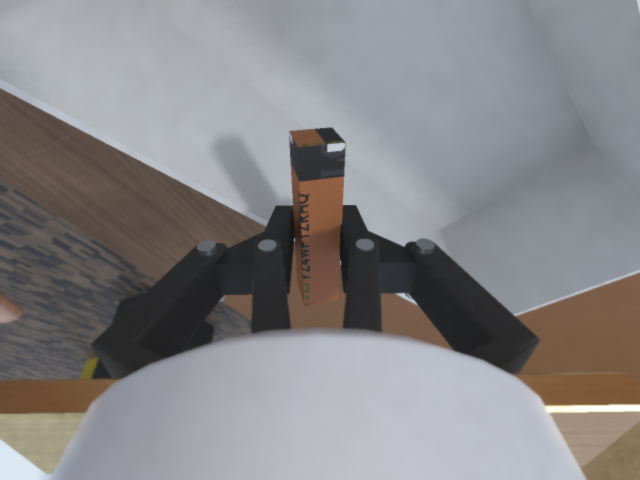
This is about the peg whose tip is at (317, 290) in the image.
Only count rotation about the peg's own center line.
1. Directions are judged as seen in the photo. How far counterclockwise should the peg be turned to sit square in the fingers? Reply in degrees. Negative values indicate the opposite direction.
-14.1
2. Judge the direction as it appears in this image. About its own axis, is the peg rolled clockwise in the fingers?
No
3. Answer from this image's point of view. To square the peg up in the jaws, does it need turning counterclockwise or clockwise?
Clockwise
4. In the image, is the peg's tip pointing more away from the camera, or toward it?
Away
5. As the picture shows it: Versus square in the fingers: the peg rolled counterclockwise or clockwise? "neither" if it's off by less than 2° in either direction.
Counterclockwise
